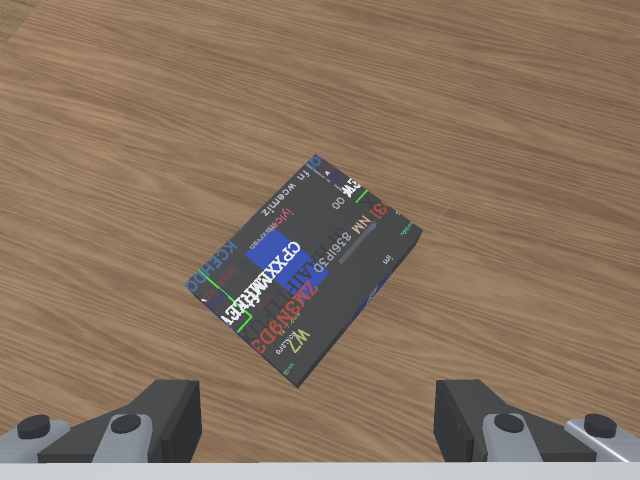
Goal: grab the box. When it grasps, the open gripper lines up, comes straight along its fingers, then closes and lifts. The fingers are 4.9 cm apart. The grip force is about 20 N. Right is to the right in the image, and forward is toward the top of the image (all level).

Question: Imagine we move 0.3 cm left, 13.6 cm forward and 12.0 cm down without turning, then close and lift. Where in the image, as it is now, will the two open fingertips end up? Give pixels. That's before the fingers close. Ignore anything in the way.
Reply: (270, 163) and (356, 163)

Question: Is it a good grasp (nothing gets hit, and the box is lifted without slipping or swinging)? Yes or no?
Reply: No
